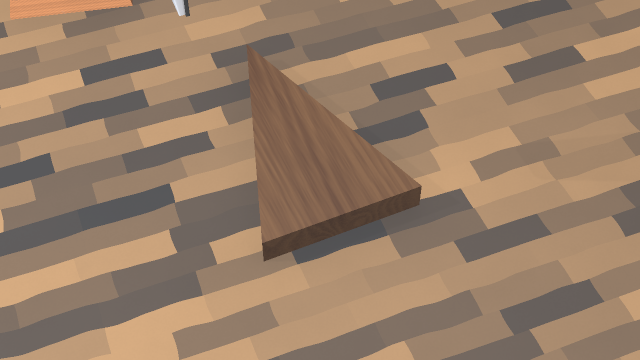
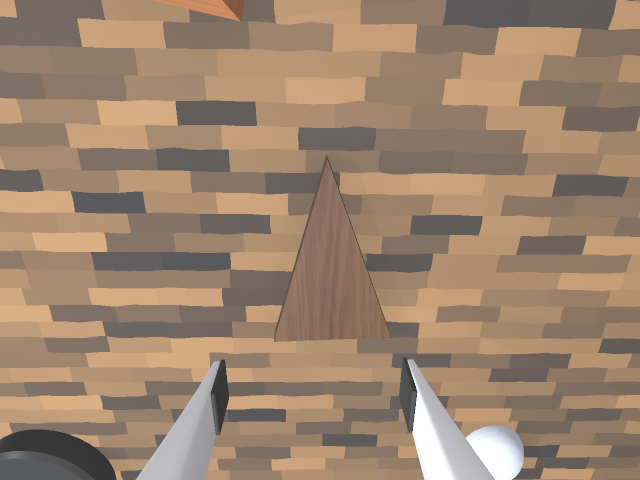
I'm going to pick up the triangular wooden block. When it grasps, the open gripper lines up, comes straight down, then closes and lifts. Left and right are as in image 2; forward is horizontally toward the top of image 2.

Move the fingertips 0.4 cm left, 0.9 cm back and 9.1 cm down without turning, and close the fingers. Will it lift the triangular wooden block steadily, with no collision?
No.
